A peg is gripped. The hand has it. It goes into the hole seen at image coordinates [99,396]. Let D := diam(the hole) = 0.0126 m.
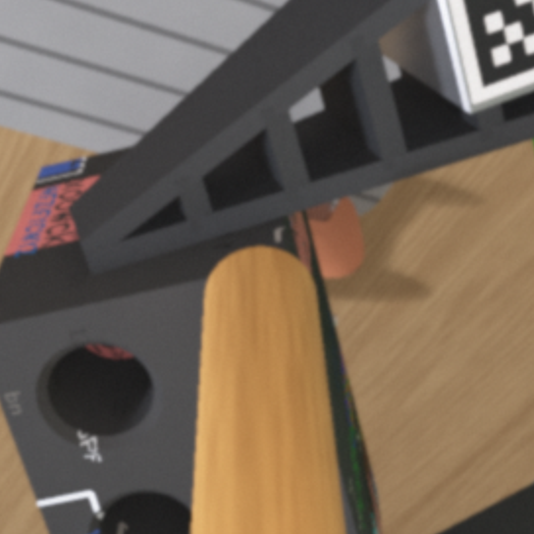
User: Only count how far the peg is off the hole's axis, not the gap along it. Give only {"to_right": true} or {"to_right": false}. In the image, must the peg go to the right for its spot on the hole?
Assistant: {"to_right": false}
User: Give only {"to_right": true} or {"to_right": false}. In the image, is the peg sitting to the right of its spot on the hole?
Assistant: {"to_right": true}
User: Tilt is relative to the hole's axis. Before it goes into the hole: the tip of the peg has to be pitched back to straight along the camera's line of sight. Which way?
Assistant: Toward the lens
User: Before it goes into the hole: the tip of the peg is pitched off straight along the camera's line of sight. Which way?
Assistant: Away from the lens
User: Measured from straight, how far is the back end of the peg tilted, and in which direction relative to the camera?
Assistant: 2°, toward the camera
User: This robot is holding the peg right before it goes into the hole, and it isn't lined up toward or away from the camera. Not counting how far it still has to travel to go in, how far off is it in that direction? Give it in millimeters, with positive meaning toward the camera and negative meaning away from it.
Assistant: +16.9 mm
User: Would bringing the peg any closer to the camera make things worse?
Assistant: Yes
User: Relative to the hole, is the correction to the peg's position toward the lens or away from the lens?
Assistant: Away from the lens
